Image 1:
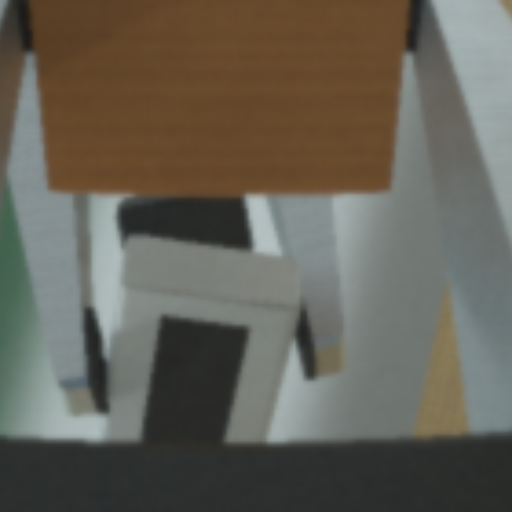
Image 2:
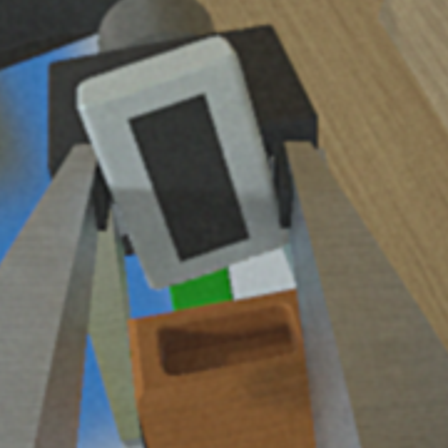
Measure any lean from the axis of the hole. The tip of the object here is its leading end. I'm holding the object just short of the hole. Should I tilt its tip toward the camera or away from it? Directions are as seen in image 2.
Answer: Away from the camera.
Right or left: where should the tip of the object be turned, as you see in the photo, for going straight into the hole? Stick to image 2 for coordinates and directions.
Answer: left
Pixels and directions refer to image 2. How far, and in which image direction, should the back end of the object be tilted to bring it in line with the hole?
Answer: 9° to the right
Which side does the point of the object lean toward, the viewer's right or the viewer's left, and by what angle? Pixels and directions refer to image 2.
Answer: The viewer's right, 9°
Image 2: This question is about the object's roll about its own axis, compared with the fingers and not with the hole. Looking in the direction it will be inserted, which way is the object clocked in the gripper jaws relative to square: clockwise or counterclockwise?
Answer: Counterclockwise
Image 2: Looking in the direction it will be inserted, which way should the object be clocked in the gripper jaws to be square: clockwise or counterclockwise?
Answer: Clockwise
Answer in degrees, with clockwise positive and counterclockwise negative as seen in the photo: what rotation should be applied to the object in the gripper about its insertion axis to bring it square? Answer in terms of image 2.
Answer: +9°
